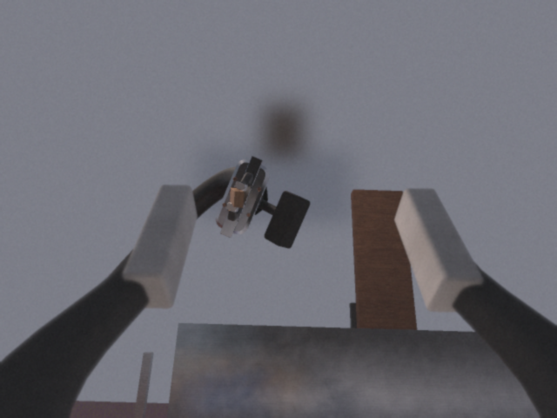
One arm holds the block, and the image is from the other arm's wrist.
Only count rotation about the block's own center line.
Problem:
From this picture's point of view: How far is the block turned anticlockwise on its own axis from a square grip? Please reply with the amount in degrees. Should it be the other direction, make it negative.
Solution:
+19
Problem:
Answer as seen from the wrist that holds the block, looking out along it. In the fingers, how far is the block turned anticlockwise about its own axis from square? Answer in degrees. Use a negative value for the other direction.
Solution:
-19
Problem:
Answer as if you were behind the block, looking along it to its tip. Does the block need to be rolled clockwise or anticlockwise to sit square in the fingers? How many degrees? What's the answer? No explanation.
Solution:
Anticlockwise, 19°
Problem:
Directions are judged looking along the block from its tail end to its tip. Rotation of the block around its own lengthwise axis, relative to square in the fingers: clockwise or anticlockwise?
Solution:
Clockwise
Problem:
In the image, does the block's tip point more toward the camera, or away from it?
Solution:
Toward
